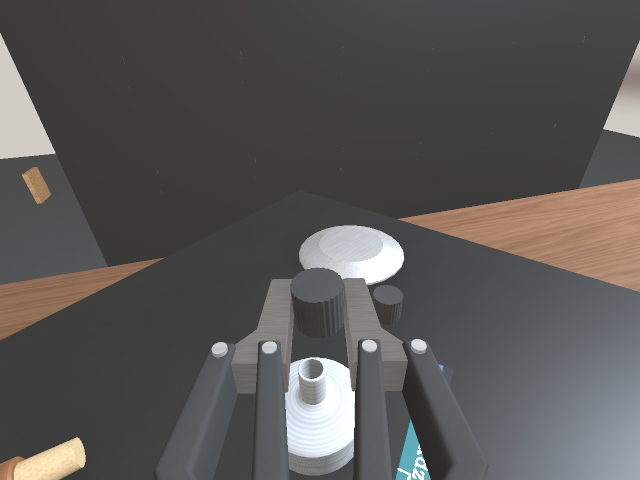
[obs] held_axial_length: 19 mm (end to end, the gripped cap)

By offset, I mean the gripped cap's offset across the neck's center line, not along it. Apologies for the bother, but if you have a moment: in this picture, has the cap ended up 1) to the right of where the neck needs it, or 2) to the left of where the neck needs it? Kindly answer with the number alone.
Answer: 1
